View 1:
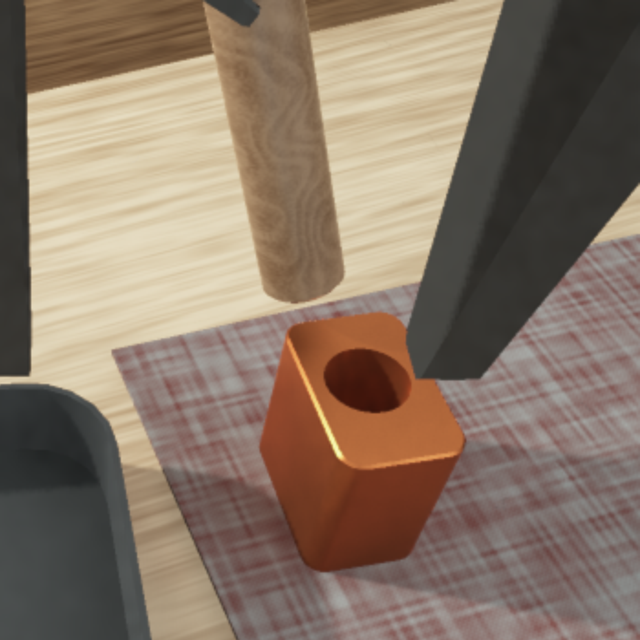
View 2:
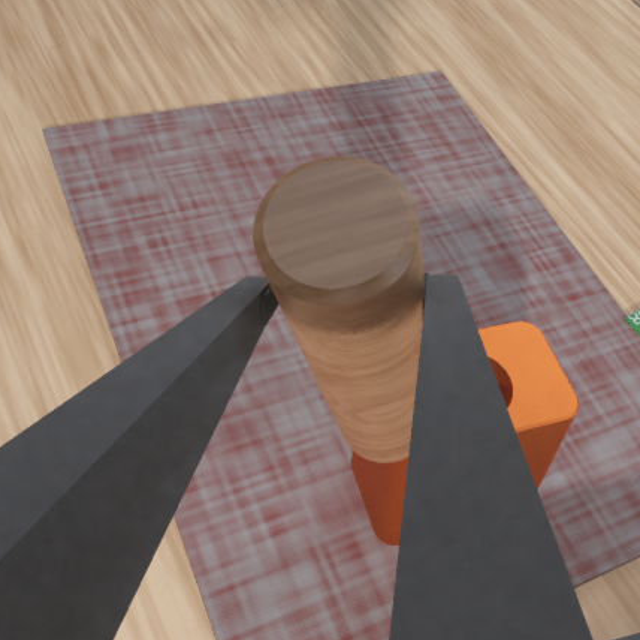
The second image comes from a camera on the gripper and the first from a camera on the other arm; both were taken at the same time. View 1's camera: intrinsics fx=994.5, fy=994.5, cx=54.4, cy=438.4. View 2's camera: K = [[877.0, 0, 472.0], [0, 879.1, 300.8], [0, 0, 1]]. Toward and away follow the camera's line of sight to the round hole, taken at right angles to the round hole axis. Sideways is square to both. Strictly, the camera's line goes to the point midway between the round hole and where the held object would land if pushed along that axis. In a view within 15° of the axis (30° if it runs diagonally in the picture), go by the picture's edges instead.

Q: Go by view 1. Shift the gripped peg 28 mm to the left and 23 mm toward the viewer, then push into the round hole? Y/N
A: No. That move goes the wrong way. Tilt the gripped peg's rear end 20° to the right and 7° toward the viewer, pivoting on its tip. Shift the gripped peg 28 mm to the right and 23 mm toward the viewer. Then slide it straight in.
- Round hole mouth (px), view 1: (367, 379)
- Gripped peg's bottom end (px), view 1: (304, 283)
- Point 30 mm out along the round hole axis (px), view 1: (390, 313)
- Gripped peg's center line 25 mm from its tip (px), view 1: (292, 217)
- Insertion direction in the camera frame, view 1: [0.01, 0.62, 0.79]
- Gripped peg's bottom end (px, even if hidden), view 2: (387, 417)
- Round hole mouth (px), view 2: (471, 385)
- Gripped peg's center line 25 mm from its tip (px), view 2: (380, 393)
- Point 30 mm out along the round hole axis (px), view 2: (490, 326)
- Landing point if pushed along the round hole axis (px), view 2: (381, 441)
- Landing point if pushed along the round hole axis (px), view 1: (297, 311)
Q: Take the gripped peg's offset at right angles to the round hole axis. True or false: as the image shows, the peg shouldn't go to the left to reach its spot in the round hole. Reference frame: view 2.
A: True
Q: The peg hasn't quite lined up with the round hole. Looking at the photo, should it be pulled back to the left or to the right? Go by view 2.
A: It should be pulled back to the right.
